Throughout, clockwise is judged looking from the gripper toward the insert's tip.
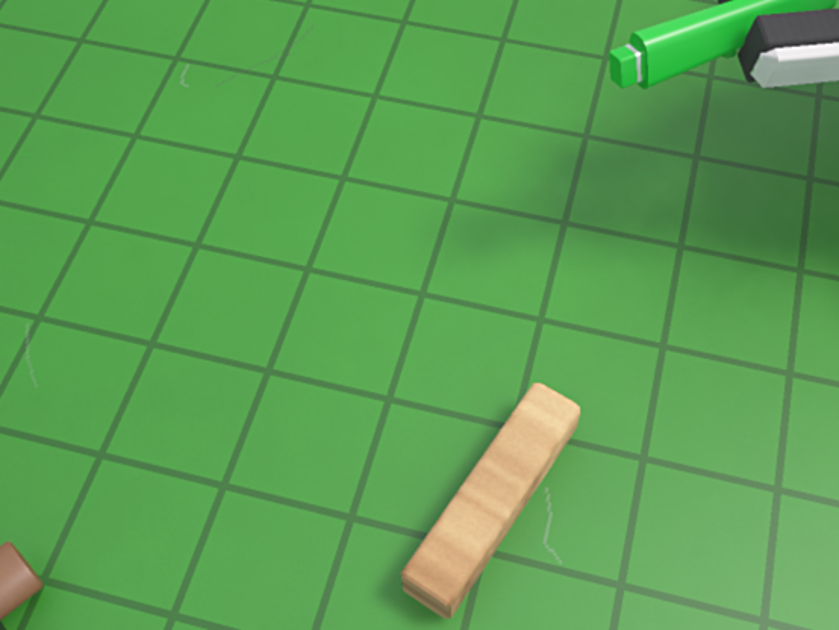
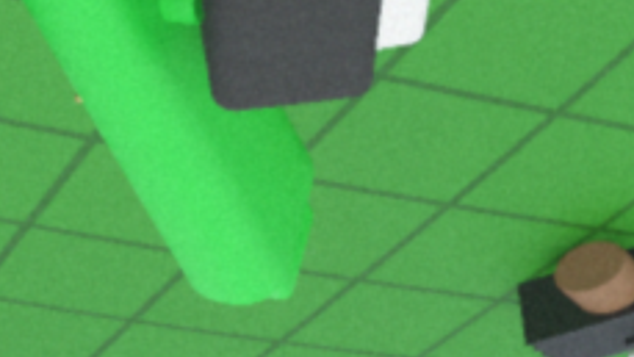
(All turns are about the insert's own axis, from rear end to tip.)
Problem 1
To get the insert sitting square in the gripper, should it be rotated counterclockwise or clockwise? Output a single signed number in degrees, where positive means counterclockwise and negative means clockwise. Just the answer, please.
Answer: 24
